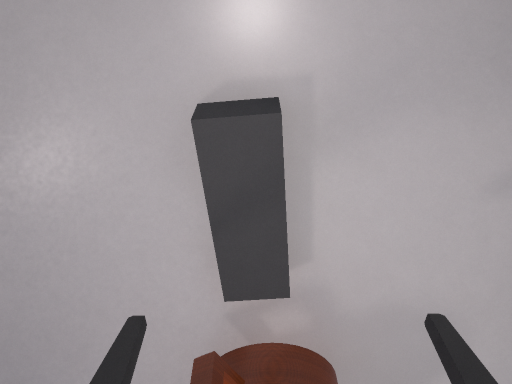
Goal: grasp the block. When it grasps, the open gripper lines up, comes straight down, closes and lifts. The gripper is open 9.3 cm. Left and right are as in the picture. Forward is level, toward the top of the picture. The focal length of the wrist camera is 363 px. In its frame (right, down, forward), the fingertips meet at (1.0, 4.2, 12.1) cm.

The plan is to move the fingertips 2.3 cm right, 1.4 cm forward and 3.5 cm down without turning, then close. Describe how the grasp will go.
A finger hits the block on the way in.

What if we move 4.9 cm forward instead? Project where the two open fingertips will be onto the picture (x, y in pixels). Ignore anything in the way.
(116, 196) and (471, 194)

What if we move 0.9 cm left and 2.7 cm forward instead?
(99, 259) and (416, 257)
